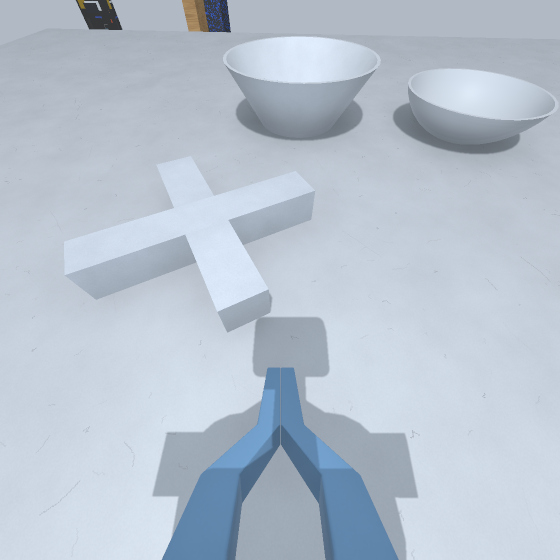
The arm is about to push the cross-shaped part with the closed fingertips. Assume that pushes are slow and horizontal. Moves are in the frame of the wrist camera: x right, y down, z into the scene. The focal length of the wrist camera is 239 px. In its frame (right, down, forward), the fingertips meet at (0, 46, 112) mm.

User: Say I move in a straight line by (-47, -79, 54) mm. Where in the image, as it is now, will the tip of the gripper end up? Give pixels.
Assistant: (213, 231)

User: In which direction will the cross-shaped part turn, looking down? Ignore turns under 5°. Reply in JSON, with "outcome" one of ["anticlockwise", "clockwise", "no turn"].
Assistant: {"outcome": "no turn"}

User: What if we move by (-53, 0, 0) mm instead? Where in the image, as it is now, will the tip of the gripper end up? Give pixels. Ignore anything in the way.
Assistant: (166, 377)

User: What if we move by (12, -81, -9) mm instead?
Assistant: (308, 199)
